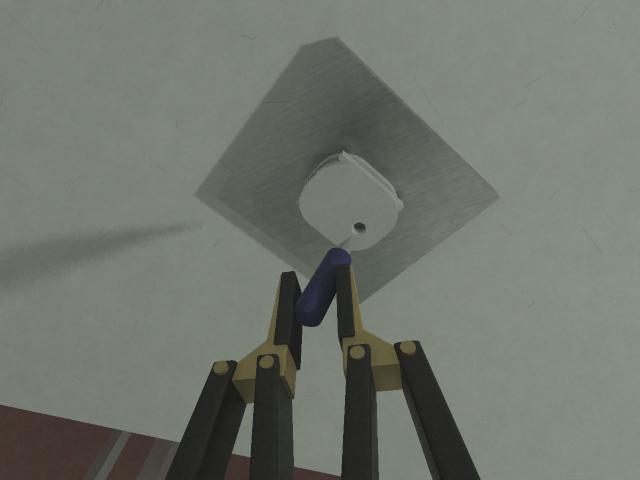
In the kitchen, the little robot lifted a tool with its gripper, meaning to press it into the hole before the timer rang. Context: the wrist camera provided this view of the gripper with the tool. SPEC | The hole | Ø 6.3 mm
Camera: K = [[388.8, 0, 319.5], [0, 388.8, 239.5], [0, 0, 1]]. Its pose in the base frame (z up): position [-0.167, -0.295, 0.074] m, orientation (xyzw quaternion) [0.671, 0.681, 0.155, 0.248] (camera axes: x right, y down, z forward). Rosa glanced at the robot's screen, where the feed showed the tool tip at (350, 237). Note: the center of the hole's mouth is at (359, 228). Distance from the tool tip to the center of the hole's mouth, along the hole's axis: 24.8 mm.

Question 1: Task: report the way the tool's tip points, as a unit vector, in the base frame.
[-0.01, 0.23, -0.97]
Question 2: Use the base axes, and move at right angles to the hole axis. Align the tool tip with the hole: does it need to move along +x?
Yes
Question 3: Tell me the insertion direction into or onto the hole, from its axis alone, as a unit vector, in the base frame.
[0.00, 0.00, -1.00]
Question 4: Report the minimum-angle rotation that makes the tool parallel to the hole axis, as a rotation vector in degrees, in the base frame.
[-13, -1, 0]
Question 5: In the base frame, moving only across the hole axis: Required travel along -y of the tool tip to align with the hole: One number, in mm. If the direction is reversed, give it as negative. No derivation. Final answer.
-3
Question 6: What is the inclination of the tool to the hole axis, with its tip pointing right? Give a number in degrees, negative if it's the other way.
13
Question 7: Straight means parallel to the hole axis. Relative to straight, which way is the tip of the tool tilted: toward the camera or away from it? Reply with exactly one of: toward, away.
toward
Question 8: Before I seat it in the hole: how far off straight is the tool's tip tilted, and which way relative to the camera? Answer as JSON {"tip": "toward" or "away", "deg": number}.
{"tip": "toward", "deg": 2}
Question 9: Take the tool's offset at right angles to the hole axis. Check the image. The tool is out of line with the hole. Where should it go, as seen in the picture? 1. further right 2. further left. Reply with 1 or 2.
1
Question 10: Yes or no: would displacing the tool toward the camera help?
No
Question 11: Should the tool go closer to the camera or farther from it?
Farther
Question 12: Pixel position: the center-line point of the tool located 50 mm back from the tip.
(310, 308)
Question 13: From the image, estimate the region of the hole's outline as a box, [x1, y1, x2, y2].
[353, 223, 364, 233]
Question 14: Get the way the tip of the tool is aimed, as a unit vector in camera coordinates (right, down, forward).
[0.36, -0.53, 0.77]
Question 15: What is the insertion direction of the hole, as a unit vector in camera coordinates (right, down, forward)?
[0.13, -0.54, 0.83]
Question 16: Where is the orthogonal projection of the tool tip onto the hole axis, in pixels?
(356, 255)
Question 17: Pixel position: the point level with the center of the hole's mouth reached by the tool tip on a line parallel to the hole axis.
(353, 212)
